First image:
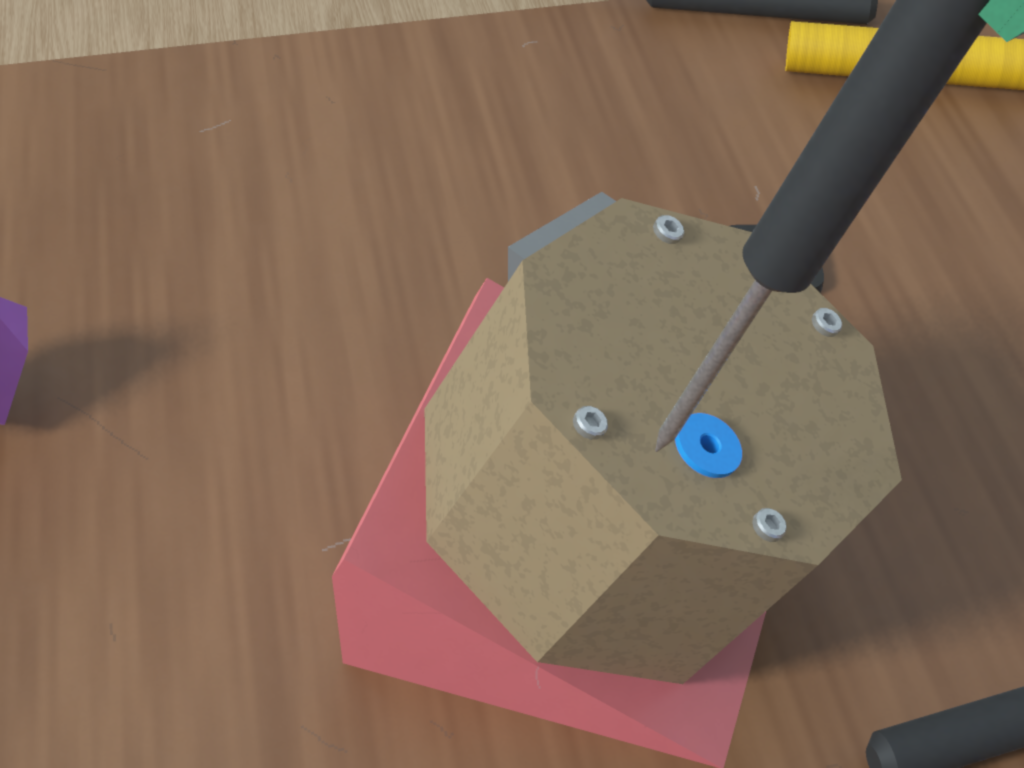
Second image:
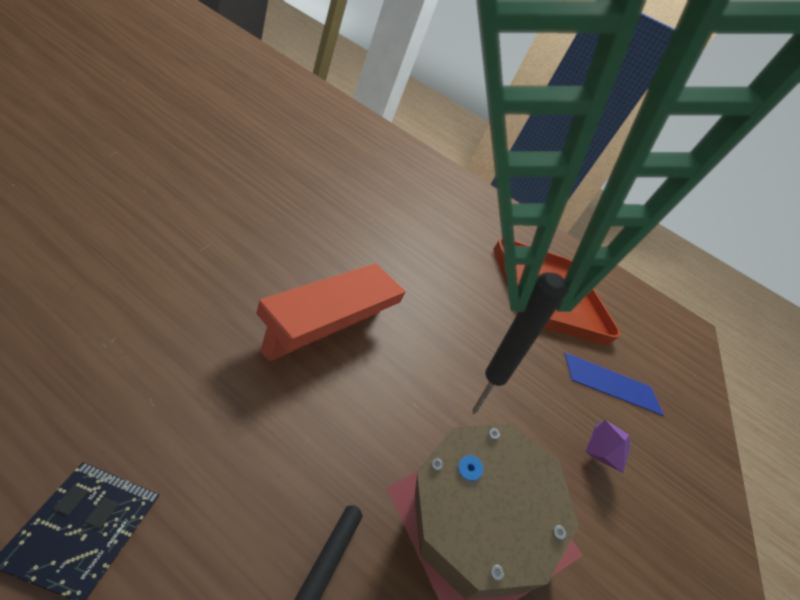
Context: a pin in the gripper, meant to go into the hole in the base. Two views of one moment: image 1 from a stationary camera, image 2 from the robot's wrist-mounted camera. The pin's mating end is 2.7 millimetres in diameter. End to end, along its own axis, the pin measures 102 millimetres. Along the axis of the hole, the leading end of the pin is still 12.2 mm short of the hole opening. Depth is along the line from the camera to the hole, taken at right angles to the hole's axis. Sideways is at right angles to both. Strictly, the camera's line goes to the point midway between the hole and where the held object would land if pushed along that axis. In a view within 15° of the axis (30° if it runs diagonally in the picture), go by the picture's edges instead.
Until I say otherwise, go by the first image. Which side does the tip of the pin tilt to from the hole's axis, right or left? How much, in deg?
right, 6 deg

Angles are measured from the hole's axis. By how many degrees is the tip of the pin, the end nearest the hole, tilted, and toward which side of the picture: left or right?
6° to the right

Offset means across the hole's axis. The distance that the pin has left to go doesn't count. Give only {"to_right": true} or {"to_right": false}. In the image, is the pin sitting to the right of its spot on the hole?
{"to_right": false}

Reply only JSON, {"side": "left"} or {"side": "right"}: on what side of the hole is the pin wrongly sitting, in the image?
{"side": "left"}

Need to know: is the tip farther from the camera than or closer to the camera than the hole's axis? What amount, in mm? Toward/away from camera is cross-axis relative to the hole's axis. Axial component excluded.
closer, 21.1 mm

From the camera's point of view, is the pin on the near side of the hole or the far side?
The near side.

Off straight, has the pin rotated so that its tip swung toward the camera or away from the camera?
Toward the camera

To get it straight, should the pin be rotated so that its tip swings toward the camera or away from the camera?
Away from the camera
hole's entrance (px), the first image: (710, 443)
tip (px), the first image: (656, 450)
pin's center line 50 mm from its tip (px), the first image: (810, 213)
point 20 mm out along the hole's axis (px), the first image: (773, 375)
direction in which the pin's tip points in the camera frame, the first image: [-0.33, 0.63, 0.70]
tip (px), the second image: (472, 414)
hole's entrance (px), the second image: (470, 467)
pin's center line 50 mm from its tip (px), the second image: (503, 363)
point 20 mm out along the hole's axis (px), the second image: (476, 453)
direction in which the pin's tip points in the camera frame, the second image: [-0.11, 0.61, 0.78]
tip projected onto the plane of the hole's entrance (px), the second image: (469, 423)
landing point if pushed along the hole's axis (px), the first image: (620, 492)

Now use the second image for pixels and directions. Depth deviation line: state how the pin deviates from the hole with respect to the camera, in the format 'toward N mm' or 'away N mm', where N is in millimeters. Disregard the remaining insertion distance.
away 20.3 mm

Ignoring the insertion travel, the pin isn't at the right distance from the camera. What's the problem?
It's too far from the camera.
